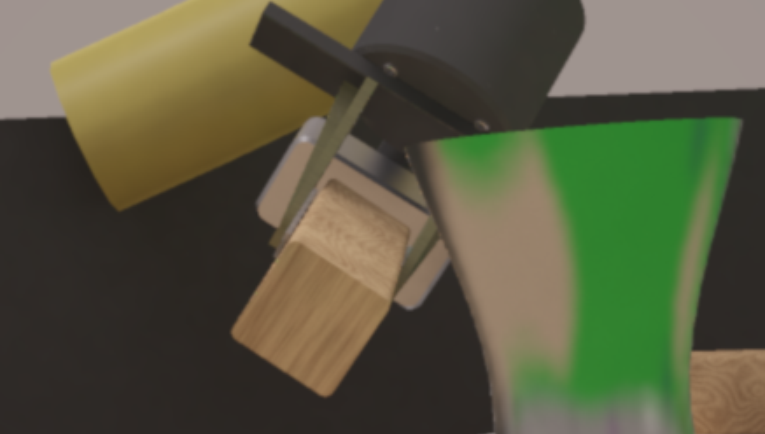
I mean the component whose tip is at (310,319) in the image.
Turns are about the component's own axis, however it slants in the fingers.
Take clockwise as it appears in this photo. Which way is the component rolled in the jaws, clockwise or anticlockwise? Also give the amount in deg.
Clockwise, 2.3°
